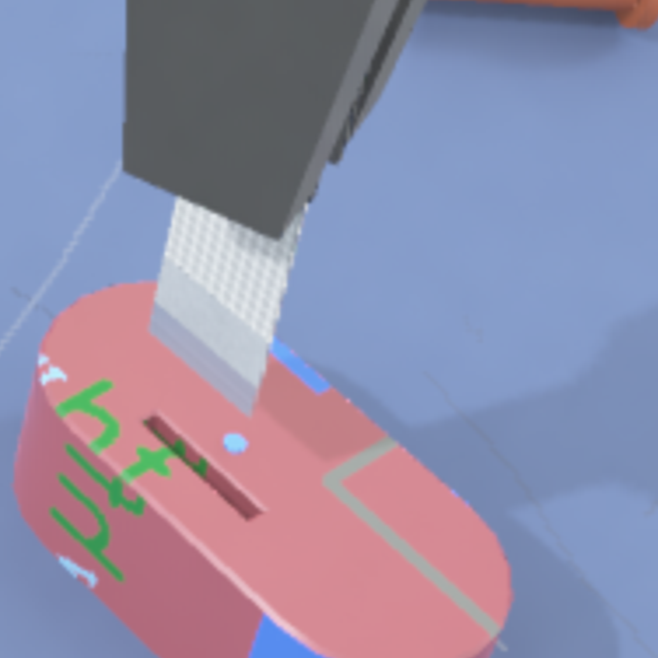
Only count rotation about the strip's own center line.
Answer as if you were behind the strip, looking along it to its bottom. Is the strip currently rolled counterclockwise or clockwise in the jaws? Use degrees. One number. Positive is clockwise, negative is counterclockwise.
20
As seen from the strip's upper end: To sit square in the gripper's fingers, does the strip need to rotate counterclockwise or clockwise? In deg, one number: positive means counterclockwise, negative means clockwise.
20
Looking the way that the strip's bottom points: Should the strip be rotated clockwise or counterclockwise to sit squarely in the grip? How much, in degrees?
20 deg counterclockwise
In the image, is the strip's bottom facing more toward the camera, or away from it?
Away
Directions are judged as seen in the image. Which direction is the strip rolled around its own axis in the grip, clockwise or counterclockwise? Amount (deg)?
20 deg clockwise
